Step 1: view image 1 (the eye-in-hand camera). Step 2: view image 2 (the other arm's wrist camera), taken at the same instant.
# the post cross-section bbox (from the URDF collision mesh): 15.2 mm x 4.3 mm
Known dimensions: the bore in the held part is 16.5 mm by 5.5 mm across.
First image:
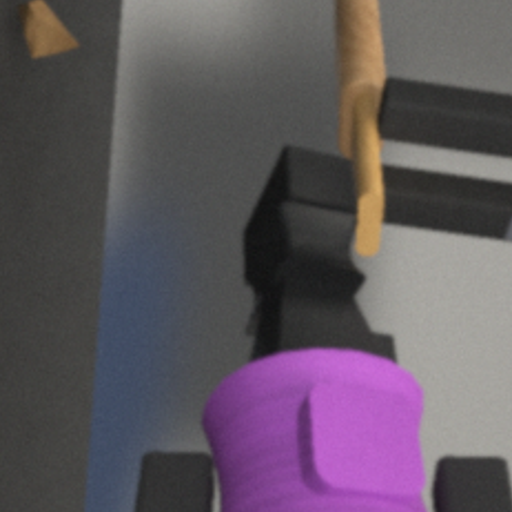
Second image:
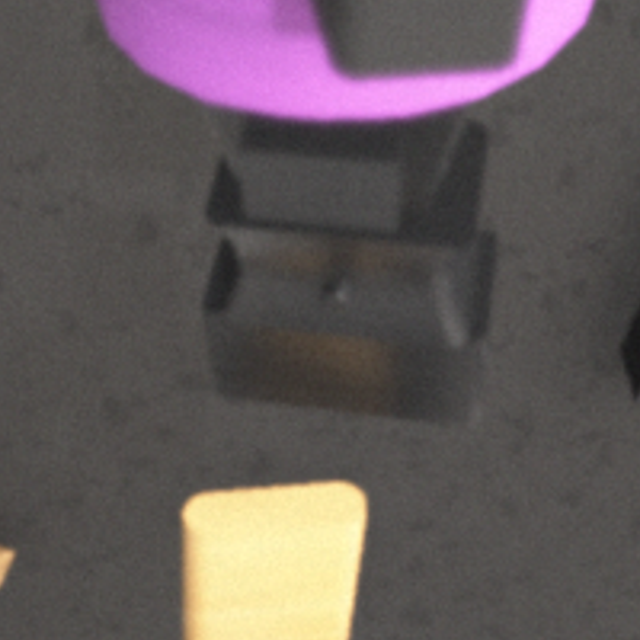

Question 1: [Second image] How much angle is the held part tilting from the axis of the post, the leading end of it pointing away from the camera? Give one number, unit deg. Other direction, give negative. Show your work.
If it were straight, the held part would be seen about 44° from end-on
It's seen about 38° from end-on
Its back end leans 44 - 38 = 6° towards the camera, so its leading end points away from the camera
Answer: 6
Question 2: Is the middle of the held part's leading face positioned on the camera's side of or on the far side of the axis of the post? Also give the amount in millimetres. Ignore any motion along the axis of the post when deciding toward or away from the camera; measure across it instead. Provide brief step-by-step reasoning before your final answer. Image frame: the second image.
The second image: leading end at (353, 359), post at (275, 508)
The first image: leading end at (295, 197), post at (369, 225)
Let g be the gap along the axis, d the offset away from the second image's camera, and s the offset to the right in the second image
s ≈ 5.4 mm
In the second image it looks 13.7 mm out along the axis: 0.61 g + 0.8 d - 0.03 s = 13.7
In the first image it looks -5.7 mm out along the axis: 0.67 g - 0.26 d - 0.7 s = -5.7
Solving: g = 3.0 mm, d = 15.1 mm
Answer: 15.1 mm to the far side
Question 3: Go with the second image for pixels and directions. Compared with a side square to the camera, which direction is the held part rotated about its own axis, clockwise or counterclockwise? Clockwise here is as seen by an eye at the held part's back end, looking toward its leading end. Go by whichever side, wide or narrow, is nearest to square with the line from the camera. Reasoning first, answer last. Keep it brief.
Across its leading end, its midline runs from (226, 345) to (484, 374)
Square to the camera, that would run from (224, 362) to (484, 356)
So it's rolled about 10° clockwise
Answer: clockwise
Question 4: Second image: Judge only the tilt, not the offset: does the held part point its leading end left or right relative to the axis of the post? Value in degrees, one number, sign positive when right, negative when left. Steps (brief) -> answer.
Leading end at (353, 359)
30 mm back along its center line: (346, 104)
If it were straight, that would be at (386, 82)
The difference has a component of 38.3 px left
At about 13.66 px/mm, that's 38.3 / 13.66 = 2.8 mm
Its back end leans asin(2.8 / 30) = 5° that way, so its leading end points right
Answer: 5
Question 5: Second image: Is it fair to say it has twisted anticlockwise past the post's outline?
No
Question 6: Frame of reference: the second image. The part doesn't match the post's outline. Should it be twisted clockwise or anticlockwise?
anticlockwise
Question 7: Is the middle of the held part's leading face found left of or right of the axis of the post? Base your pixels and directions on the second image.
right
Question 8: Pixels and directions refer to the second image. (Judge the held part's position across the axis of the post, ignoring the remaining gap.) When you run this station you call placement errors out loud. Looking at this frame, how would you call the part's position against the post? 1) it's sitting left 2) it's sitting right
2
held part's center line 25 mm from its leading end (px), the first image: (304, 314)
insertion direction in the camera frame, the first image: [0.01, -0.67, 0.74]
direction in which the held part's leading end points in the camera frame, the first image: [-0.06, -0.75, 0.66]
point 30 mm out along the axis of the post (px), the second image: (294, 242)
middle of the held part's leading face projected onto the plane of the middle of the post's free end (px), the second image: (350, 382)
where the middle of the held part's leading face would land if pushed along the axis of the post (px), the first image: (295, 186)
